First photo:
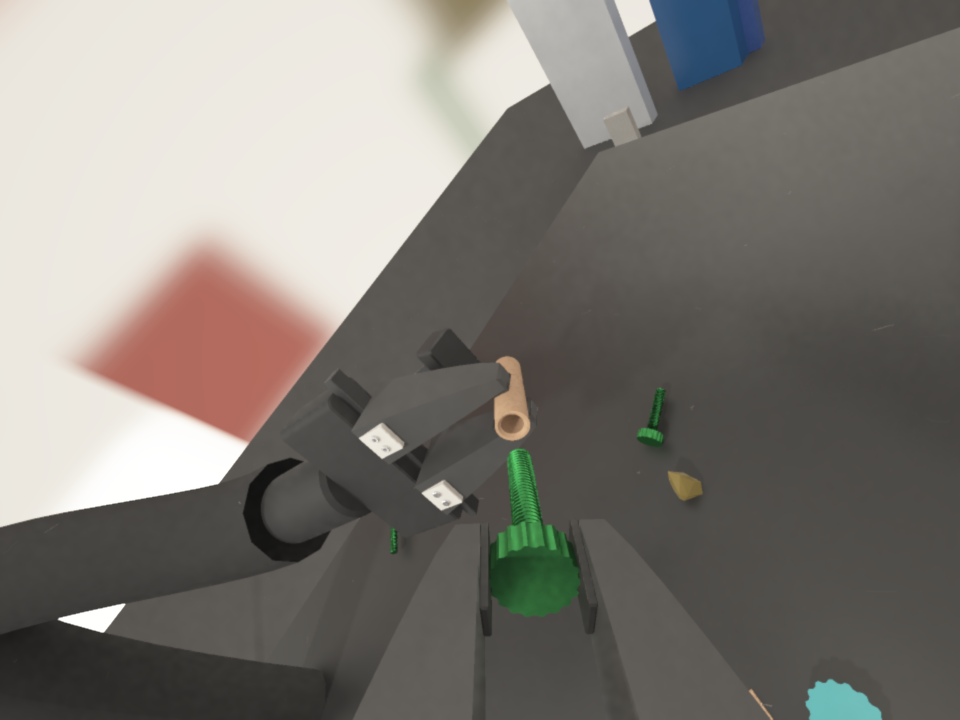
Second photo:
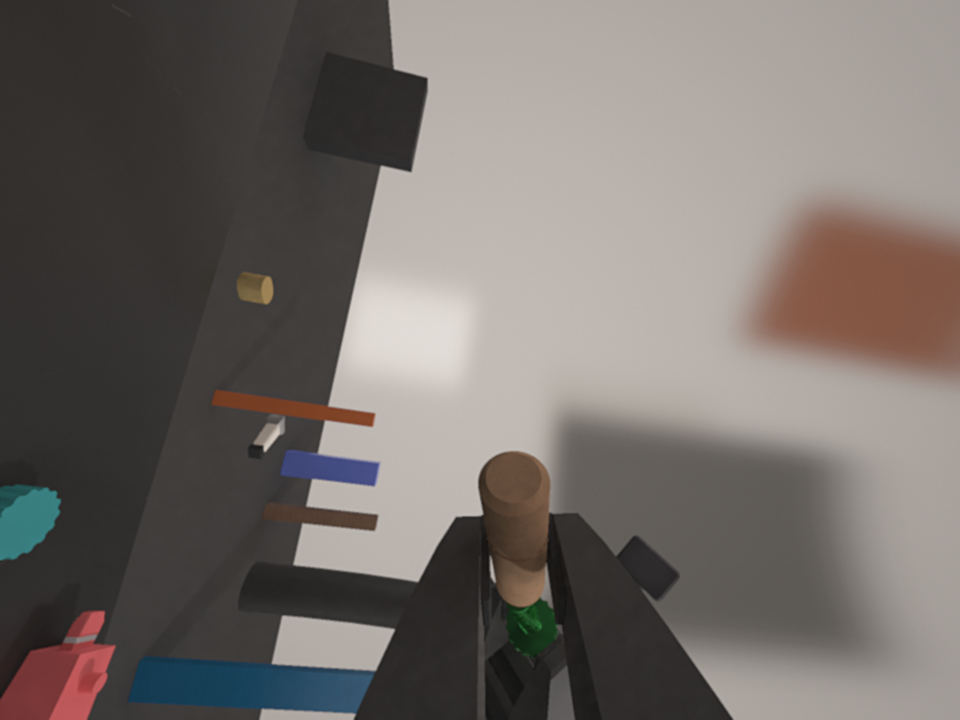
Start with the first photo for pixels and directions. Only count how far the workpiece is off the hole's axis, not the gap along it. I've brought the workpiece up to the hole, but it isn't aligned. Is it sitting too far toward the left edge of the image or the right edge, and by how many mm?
The right edge, 1.5 mm
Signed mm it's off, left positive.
-1.5 mm
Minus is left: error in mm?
1.5 mm
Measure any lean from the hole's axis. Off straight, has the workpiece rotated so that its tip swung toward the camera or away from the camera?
Away from the camera
